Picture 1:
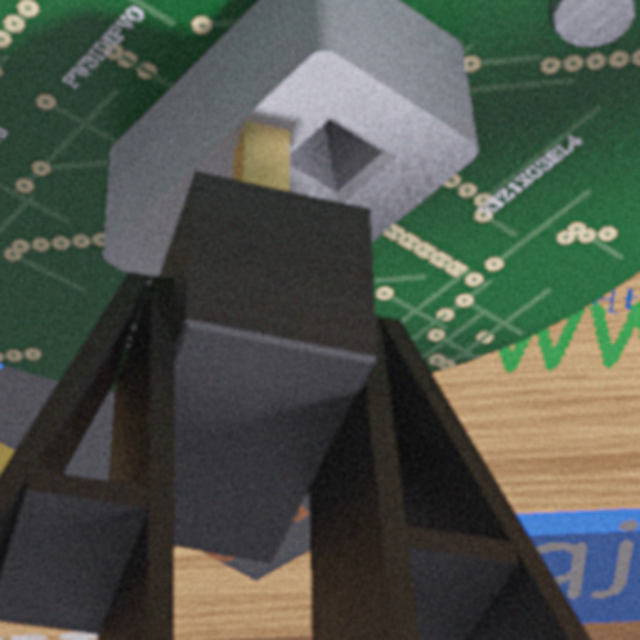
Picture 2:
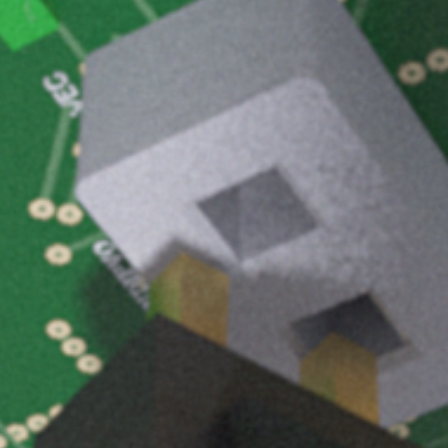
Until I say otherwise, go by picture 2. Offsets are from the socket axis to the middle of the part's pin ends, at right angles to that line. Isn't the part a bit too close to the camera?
No
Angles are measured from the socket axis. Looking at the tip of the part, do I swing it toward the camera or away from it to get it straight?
Away
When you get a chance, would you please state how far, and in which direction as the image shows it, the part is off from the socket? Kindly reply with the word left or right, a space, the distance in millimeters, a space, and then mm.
left 2.7 mm
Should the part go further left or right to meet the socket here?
right
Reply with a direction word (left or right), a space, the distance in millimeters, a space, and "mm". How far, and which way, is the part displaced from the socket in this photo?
left 2.7 mm
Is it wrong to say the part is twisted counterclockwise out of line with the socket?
No
